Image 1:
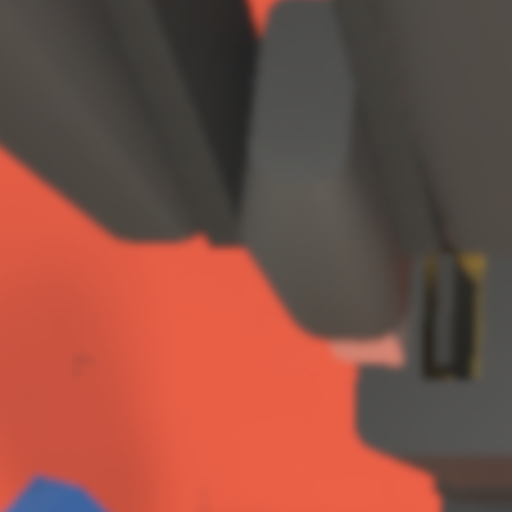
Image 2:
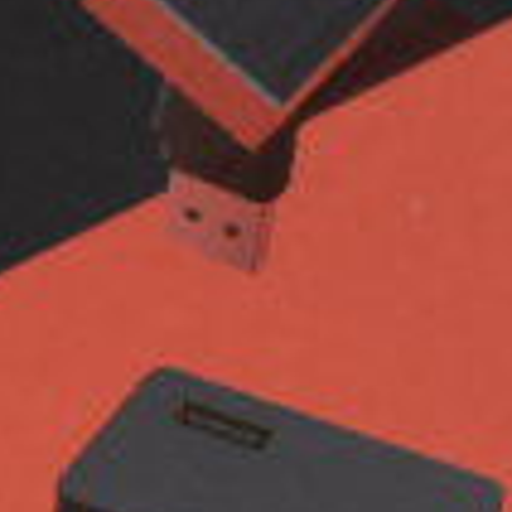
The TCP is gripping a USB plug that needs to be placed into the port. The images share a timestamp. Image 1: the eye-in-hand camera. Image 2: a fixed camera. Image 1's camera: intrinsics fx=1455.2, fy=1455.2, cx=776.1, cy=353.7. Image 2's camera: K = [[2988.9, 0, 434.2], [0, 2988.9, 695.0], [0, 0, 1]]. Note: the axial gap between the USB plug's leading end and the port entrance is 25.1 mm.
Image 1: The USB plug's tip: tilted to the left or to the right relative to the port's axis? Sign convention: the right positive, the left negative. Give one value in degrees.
-8

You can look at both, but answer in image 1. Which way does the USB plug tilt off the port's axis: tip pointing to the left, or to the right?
left

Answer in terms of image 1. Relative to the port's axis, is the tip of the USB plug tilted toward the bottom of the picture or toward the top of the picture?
down

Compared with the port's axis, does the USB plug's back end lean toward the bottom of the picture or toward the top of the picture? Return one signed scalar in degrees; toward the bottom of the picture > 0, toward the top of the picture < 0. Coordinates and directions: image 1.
-3

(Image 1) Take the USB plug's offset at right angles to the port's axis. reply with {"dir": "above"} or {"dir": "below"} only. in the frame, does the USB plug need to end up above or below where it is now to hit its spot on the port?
{"dir": "above"}

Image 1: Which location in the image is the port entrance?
(452, 307)

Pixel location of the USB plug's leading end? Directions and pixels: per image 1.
(378, 277)

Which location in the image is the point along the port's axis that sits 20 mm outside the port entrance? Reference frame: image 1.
(398, 250)

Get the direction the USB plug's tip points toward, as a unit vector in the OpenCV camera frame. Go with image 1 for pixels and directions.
[-0.16, 0.23, 0.96]

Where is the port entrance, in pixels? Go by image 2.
(221, 426)

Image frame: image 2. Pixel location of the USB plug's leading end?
(216, 248)

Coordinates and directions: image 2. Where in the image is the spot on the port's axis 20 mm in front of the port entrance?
(236, 292)

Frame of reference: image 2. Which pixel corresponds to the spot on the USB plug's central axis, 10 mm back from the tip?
(224, 183)

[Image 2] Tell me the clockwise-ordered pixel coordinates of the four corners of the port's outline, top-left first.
(183, 399), (275, 431), (259, 452), (166, 420)

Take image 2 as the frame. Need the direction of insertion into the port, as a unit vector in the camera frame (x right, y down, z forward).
[-0.14, 0.74, 0.66]

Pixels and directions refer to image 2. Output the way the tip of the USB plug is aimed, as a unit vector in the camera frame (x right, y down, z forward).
[-0.15, 0.64, 0.76]

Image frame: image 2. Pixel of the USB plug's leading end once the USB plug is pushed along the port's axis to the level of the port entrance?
(198, 417)

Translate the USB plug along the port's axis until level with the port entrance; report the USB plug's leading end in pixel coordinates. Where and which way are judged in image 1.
(451, 343)
